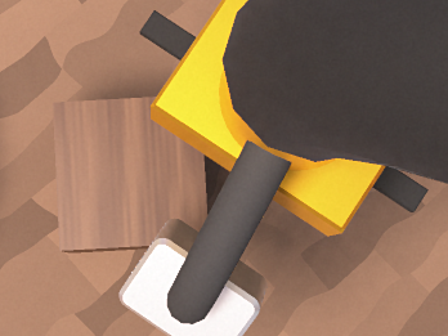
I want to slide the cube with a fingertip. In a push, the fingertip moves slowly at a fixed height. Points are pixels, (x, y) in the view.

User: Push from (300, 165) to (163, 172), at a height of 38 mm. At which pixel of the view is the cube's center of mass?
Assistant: (131, 177)

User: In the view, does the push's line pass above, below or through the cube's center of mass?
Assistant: Through it

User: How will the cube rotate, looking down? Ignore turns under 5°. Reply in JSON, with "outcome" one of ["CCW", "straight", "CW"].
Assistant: {"outcome": "straight"}
